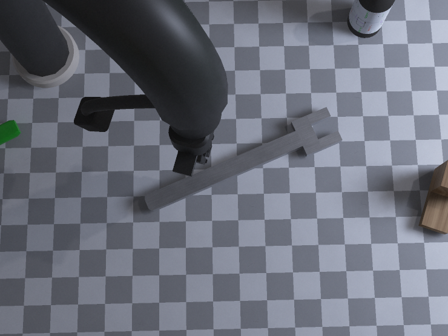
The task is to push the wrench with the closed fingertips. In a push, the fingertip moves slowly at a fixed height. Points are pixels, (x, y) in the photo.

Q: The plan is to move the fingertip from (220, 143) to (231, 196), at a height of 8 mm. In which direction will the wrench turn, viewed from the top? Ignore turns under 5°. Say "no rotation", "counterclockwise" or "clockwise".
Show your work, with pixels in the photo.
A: In the photo, it goes mostly down.
The center of mass is at (250, 160).
The push's line passes left of the center of mass.
Pushing down, left of the center of mass, turns it counterclockwise.
Answer: counterclockwise
